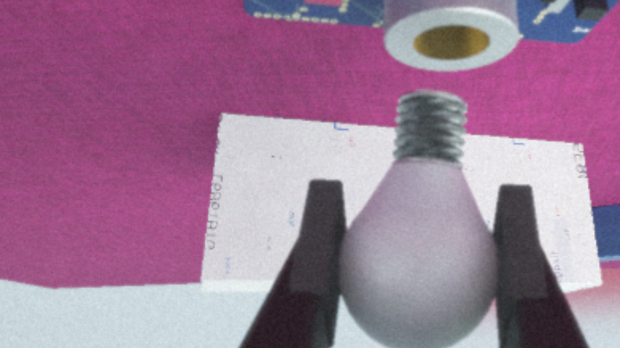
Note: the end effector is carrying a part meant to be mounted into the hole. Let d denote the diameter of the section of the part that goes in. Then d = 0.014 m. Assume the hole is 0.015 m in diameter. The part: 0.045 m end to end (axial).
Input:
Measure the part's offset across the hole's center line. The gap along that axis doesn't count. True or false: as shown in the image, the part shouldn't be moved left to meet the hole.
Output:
True
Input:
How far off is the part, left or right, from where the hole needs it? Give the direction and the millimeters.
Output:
4 mm left
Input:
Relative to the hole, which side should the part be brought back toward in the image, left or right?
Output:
Right
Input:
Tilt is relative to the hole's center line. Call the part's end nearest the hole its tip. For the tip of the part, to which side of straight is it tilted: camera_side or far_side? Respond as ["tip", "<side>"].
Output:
["tip", "camera_side"]
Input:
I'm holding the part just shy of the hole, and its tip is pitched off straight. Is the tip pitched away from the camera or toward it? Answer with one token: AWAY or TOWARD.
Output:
TOWARD
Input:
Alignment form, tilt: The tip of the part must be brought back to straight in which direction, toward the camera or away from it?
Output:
The tip must be brought back 3.0° away from the camera.
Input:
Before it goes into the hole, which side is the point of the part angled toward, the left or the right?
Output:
It's angled toward the right.
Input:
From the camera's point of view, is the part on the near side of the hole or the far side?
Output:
The far side.
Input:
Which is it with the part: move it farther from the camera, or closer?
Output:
Move it closer to the camera, 7 mm.
